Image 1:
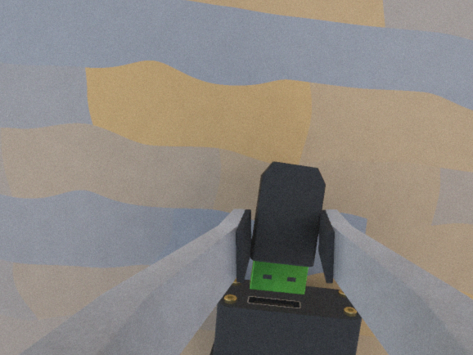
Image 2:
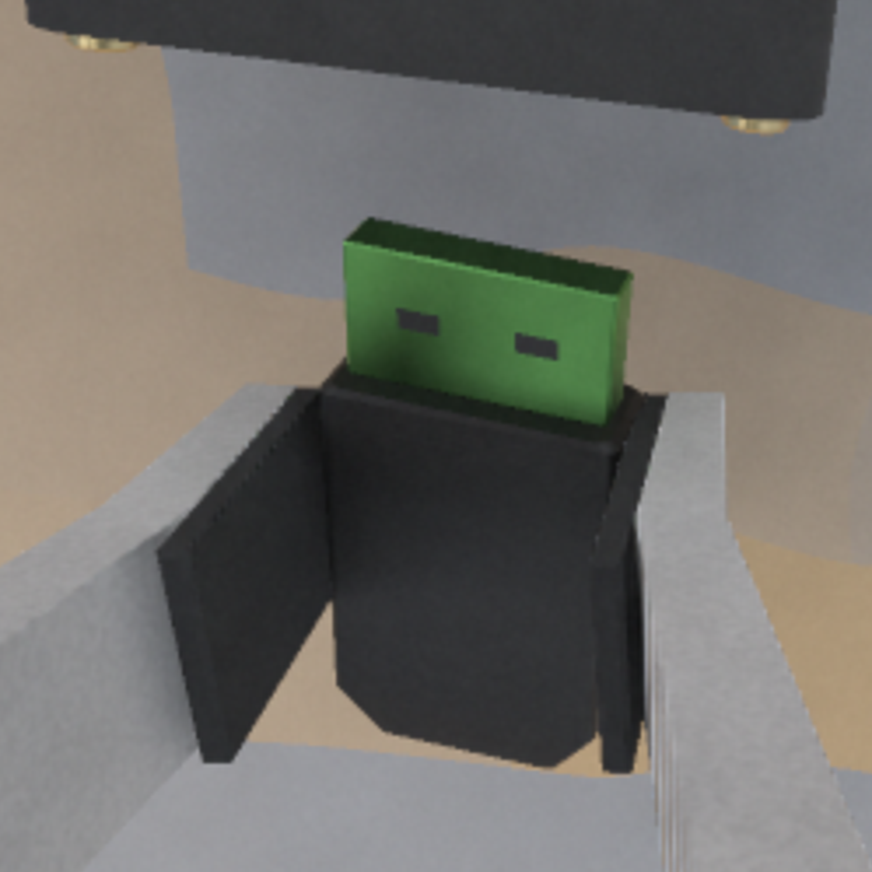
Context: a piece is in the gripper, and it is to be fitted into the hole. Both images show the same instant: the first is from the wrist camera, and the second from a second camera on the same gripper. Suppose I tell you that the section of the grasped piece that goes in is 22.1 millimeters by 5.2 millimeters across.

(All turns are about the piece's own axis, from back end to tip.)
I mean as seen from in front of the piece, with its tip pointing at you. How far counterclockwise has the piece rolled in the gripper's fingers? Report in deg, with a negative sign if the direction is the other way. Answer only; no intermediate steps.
-8
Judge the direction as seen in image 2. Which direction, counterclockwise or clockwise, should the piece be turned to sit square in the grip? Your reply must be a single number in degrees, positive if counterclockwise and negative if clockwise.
+8
